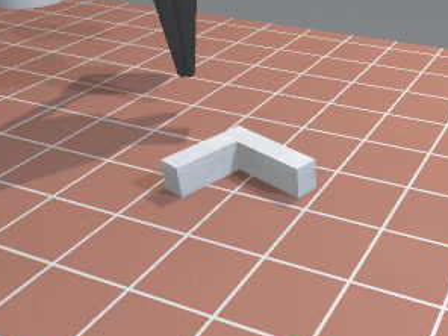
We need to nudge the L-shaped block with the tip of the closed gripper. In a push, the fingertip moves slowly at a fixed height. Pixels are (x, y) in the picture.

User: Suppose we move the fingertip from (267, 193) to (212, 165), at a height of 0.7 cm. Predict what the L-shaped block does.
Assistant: It slides, and turns clockwise by about 15° (seen from above).
